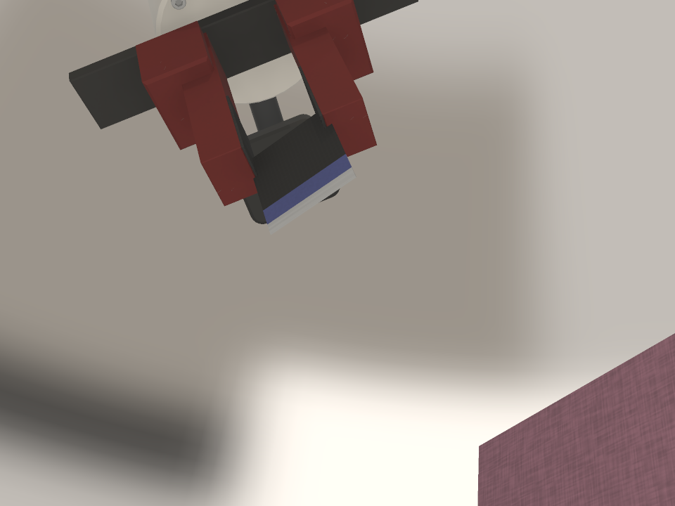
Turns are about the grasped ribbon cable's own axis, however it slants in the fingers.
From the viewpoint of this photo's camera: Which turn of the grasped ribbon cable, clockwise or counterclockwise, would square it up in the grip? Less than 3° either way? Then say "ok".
clockwise
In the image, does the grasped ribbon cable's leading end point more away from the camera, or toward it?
toward
